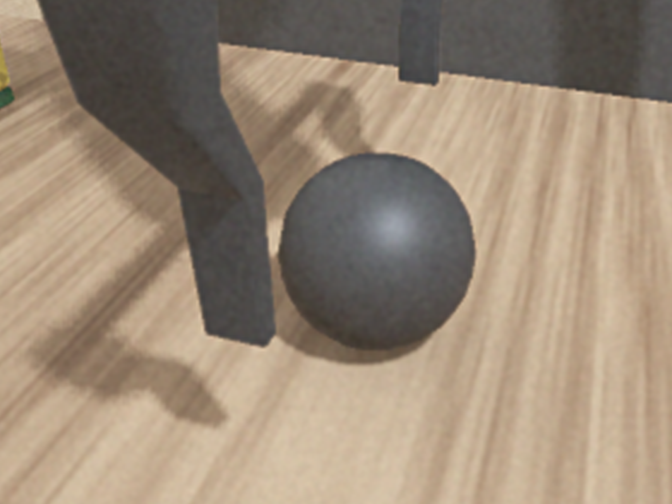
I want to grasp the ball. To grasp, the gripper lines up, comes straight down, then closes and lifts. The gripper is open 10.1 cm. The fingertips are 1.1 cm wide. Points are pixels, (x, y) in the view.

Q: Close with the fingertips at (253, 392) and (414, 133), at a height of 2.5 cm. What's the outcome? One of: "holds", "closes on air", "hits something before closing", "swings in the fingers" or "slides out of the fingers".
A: holds
